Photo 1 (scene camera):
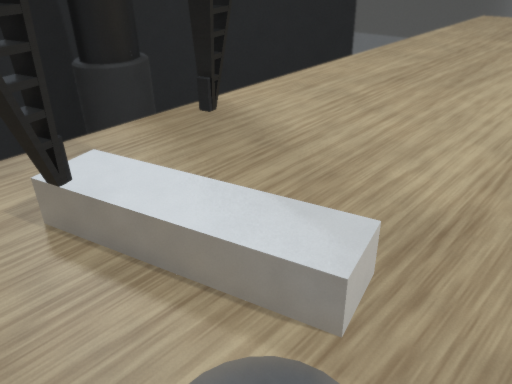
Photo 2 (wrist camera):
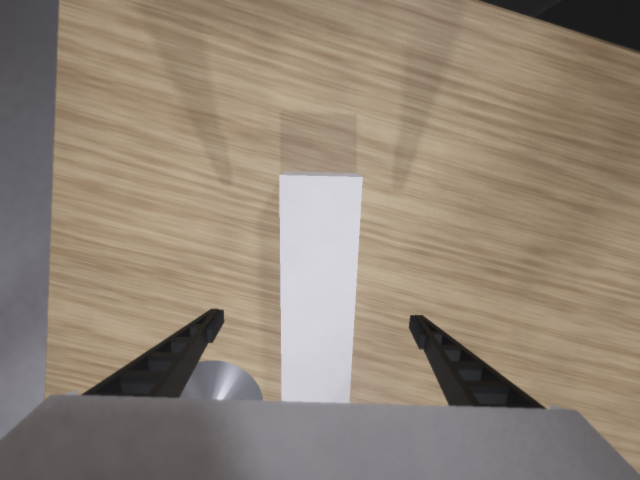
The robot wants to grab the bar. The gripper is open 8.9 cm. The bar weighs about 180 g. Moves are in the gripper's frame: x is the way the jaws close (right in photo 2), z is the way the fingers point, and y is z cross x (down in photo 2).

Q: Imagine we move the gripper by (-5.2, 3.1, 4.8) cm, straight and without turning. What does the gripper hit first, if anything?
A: The bar

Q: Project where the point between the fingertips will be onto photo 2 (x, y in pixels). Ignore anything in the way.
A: (236, 320)

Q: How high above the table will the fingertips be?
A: 0.6 cm
